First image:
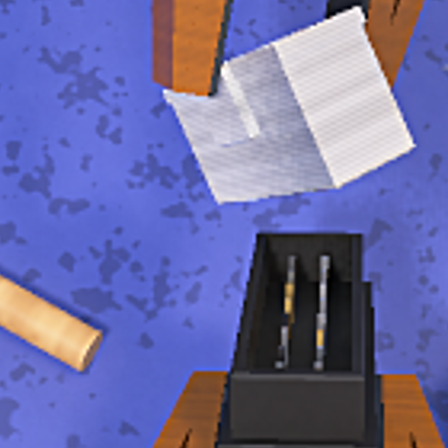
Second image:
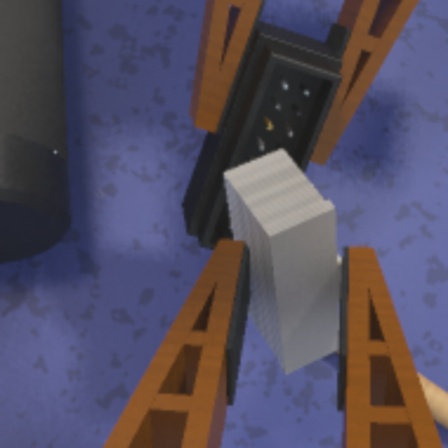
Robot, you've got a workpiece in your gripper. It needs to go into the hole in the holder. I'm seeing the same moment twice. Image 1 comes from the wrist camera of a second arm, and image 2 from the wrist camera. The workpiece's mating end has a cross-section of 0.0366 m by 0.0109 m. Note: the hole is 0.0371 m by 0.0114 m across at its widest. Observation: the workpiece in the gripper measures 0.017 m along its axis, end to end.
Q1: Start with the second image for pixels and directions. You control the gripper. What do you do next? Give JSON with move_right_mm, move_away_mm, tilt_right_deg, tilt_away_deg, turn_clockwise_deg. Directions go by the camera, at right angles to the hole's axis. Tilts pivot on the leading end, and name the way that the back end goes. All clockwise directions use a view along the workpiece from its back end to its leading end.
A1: {"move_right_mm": 6.1, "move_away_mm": -7.3, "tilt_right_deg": -12, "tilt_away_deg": -25, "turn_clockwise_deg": 32}
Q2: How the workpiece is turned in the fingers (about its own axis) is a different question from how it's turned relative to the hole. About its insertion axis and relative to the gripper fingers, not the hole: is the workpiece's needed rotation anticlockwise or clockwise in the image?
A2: clockwise
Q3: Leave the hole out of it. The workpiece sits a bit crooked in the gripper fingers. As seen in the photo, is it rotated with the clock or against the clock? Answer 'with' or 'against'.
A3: against
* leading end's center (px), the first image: (307, 179)
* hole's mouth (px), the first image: (304, 294)
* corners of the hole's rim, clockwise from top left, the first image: (266, 234), (352, 235), (352, 371), (243, 368)
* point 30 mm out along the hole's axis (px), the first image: (305, 49)
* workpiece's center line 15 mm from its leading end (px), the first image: (257, 67)
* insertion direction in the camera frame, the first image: [-0.01, 0.94, 0.35]
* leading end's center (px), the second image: (261, 233)
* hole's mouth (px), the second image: (270, 164)
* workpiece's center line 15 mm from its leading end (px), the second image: (302, 290)
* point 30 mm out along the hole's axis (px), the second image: (299, 231)
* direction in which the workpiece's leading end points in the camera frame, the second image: [-0.48, -0.57, 0.66]
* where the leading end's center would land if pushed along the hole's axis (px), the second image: (252, 208)
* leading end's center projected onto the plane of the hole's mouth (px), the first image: (307, 262)
